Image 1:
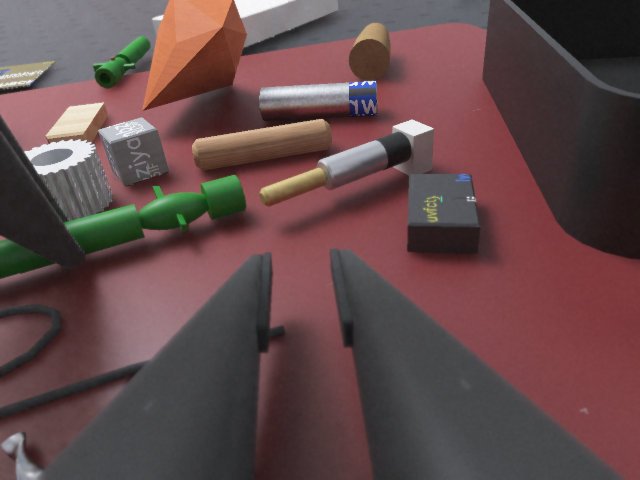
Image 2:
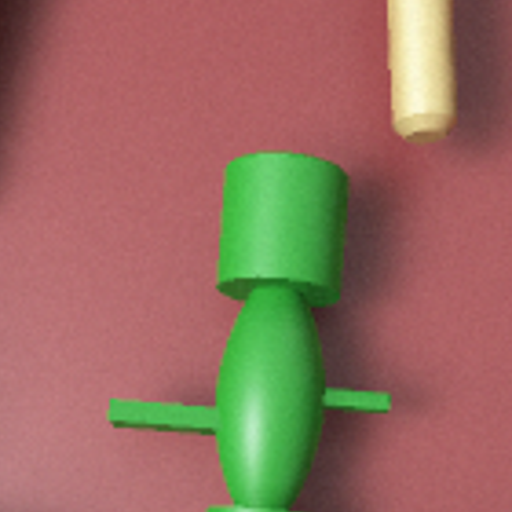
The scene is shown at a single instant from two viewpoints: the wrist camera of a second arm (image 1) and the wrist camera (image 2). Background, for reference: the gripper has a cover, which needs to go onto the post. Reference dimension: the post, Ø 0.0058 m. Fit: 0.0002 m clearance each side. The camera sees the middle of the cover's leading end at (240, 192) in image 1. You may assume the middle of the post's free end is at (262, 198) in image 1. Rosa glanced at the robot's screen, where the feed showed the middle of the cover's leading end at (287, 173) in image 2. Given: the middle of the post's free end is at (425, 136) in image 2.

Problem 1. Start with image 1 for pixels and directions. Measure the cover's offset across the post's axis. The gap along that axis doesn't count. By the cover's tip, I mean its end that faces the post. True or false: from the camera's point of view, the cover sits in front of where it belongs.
False
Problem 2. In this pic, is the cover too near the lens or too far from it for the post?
Too far
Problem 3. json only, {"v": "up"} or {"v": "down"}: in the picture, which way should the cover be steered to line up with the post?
{"v": "down"}
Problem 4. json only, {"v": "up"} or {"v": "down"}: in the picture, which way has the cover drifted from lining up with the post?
{"v": "up"}
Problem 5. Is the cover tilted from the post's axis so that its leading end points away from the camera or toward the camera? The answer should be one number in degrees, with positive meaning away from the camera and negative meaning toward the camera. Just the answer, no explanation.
-6
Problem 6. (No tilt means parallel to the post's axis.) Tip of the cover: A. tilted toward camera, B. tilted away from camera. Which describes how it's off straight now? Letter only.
A
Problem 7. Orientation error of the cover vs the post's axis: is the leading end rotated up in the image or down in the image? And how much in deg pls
Down, 4°
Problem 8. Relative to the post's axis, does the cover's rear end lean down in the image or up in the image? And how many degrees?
Up, 4°
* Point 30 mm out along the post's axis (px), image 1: (163, 235)
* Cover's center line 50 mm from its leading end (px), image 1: (71, 239)
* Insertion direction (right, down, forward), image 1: [0.84, -0.36, 0.40]
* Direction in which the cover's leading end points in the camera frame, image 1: [0.90, -0.30, 0.31]
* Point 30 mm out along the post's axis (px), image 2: (440, 473)
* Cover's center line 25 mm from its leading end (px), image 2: (266, 446)
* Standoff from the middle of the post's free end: 1.8 mm
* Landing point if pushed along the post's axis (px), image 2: (286, 152)
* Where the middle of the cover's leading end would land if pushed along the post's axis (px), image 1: (245, 190)
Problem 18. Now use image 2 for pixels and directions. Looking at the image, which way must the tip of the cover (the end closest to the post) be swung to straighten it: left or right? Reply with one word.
left
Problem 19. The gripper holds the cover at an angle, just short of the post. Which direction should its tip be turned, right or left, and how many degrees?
Left, 7 degrees
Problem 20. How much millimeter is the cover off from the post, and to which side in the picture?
12.7 mm to the left
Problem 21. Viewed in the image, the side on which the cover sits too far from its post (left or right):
Left
